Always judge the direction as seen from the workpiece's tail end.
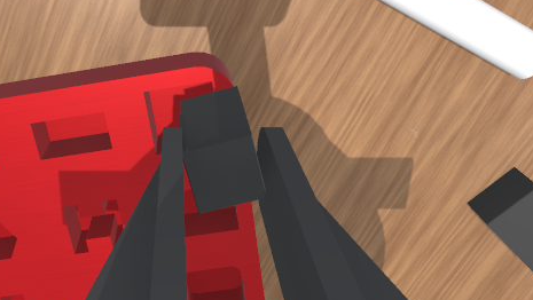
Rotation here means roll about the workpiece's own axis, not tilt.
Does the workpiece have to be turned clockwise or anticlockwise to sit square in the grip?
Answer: Clockwise
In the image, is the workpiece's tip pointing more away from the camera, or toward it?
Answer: Away
